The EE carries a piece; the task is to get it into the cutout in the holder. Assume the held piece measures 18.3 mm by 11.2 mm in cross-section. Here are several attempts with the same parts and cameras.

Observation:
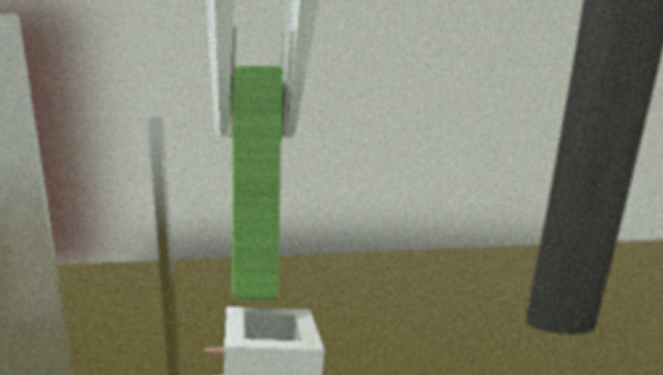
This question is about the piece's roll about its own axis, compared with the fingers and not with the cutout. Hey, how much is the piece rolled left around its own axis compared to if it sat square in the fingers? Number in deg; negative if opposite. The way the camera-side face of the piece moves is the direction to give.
+9
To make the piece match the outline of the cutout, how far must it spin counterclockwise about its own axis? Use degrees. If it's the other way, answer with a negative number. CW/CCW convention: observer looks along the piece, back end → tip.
-2
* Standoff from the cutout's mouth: 4.4 mm

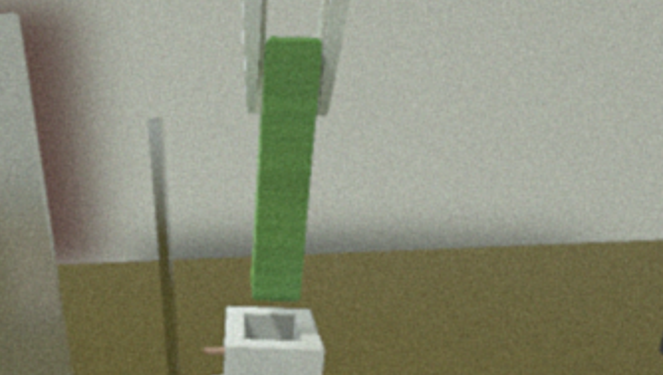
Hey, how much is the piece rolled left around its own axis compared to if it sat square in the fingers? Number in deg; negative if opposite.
0
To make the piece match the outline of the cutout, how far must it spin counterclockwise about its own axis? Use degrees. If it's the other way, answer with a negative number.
0
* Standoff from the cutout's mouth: 9.0 mm

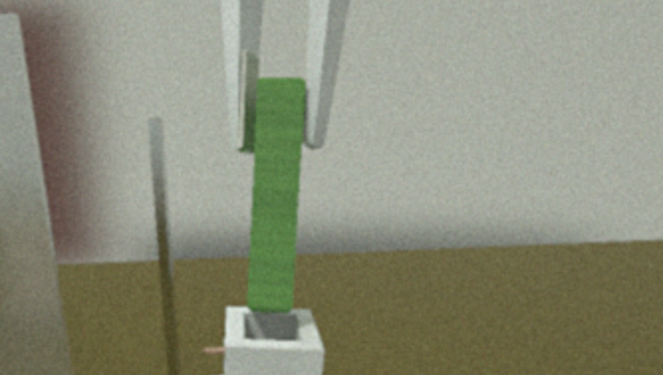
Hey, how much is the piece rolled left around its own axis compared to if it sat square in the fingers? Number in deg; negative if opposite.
-27
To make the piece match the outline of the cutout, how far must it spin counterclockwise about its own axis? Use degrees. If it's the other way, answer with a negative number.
+2
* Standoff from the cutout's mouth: 2.2 mm

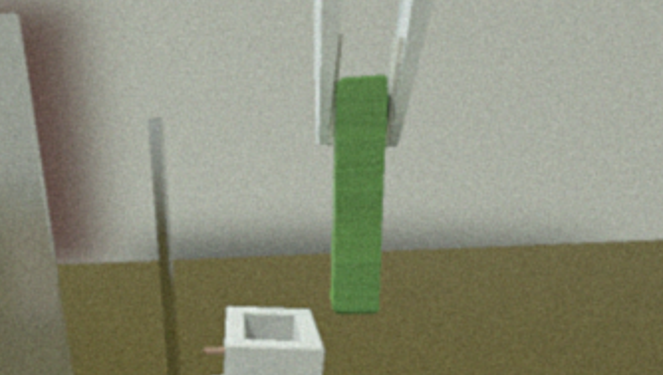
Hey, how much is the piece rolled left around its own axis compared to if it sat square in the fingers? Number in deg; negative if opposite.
+7
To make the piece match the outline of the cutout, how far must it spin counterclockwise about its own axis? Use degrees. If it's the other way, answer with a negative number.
+6
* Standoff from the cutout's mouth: 2.8 mm

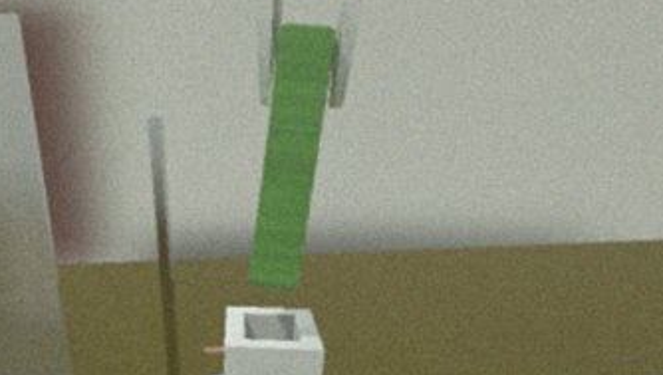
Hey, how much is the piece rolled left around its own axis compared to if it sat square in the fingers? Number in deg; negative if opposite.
0
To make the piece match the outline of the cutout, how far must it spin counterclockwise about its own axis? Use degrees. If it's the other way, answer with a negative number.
+8
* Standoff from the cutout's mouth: 11.3 mm

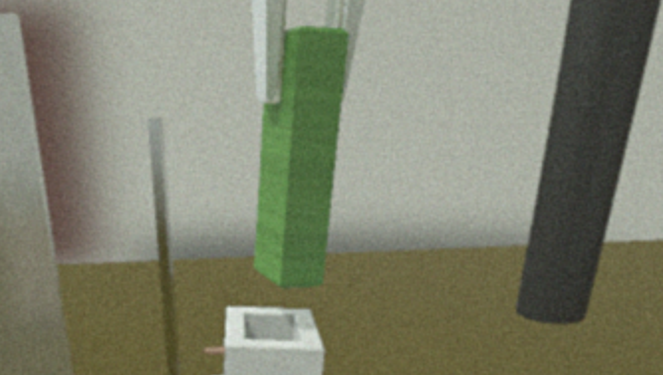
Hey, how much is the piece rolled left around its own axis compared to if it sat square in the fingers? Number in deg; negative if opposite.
-3
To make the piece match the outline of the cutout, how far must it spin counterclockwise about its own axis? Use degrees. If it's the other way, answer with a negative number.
-18
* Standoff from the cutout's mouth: 11.3 mm
